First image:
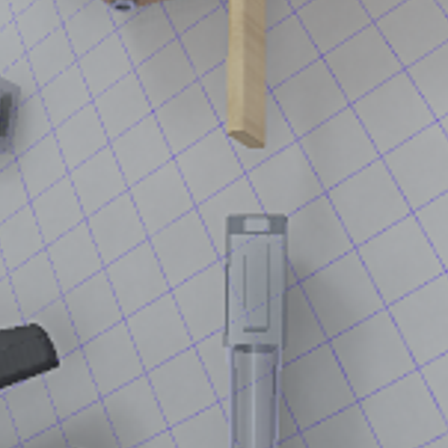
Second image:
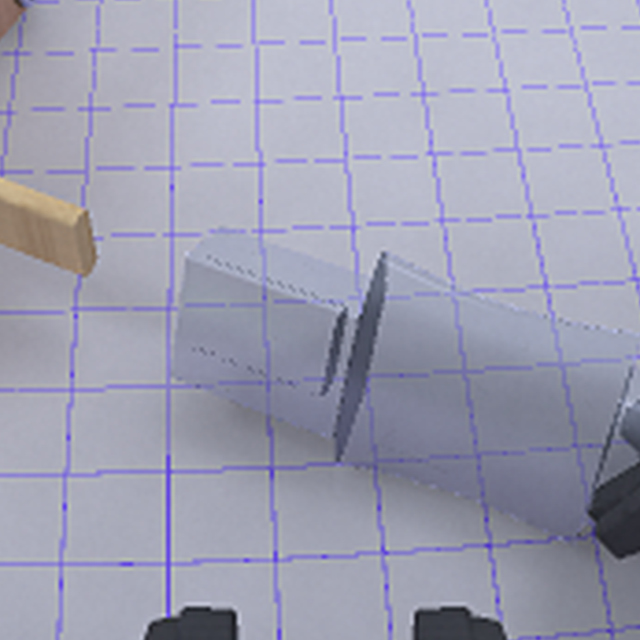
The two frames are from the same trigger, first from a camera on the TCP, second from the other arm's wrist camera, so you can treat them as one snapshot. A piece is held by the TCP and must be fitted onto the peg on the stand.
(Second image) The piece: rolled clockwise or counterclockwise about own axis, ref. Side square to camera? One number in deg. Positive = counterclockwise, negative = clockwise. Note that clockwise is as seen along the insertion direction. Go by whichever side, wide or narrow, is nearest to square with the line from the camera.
33
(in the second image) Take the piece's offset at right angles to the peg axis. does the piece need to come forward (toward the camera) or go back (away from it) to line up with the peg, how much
forward, 3.5 mm
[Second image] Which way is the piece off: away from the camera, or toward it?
away
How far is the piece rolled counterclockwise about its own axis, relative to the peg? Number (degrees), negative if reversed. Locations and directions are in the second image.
-25
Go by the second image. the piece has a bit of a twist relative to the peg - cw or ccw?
cw
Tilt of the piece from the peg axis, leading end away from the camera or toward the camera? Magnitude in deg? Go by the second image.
1 degree away
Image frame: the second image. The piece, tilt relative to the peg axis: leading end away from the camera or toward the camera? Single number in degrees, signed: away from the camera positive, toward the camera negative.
1
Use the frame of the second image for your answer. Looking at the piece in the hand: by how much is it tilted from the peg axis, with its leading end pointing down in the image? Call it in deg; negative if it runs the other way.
0
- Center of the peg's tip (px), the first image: (246, 140)
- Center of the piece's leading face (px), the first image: (256, 225)
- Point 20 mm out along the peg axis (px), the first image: (246, 249)
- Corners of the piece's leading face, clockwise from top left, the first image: (227, 213), (287, 214), (283, 235), (229, 234)
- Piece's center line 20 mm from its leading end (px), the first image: (255, 336)
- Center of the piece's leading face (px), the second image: (194, 301)
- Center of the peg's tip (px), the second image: (85, 243)
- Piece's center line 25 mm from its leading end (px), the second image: (382, 369)
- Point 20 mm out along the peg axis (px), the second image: (229, 296)
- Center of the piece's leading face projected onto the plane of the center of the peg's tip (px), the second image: (90, 262)
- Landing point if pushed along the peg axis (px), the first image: (257, 145)
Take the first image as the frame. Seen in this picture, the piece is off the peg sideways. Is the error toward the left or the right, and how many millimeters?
Toward the right, 1.9 mm
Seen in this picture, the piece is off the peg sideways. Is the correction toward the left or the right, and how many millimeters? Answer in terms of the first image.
Toward the left, 1.9 mm
